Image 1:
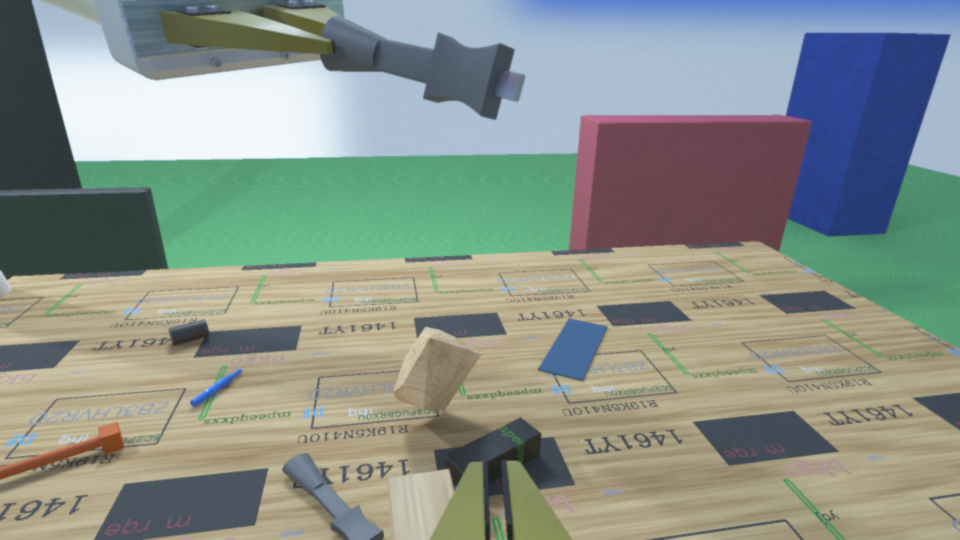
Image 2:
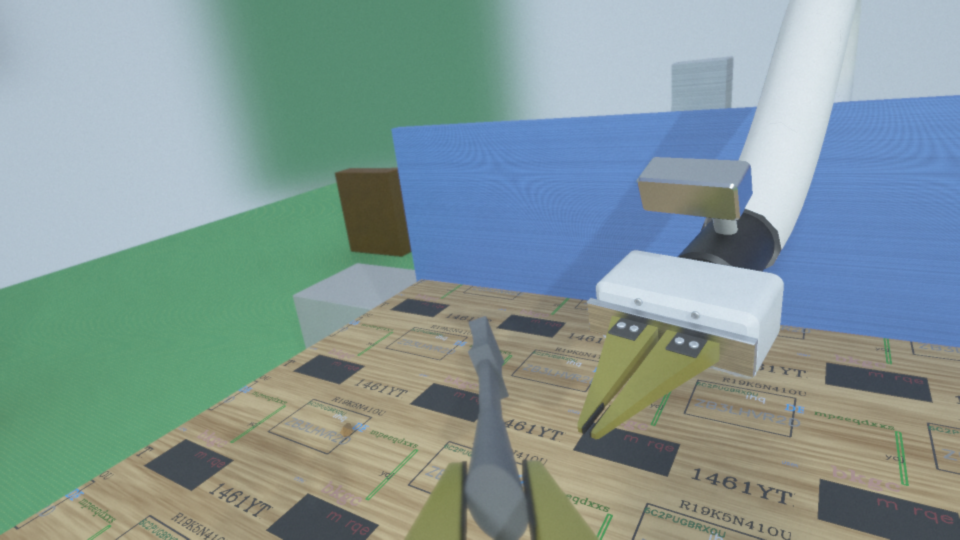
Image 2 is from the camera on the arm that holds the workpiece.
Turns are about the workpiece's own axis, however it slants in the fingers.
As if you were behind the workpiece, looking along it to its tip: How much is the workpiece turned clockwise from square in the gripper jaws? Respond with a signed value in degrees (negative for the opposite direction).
-19.9
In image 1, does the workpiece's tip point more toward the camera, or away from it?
toward
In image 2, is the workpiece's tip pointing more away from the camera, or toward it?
away
